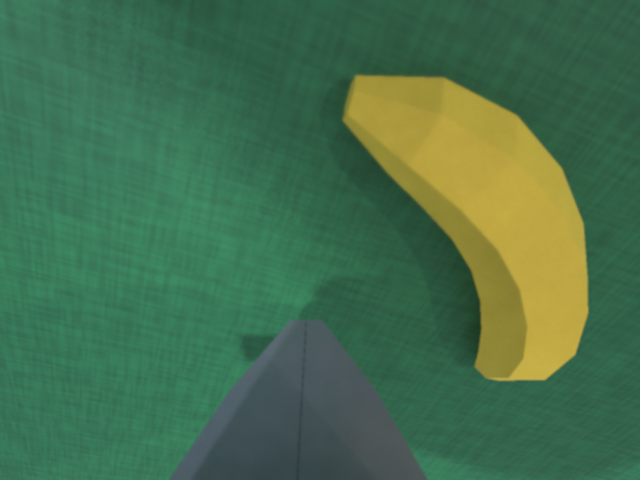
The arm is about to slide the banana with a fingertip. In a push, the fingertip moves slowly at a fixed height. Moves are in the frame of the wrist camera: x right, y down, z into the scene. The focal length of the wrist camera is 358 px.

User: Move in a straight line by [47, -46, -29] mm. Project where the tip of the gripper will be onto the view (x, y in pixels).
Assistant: [522, 141]

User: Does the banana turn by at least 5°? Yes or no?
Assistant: Yes
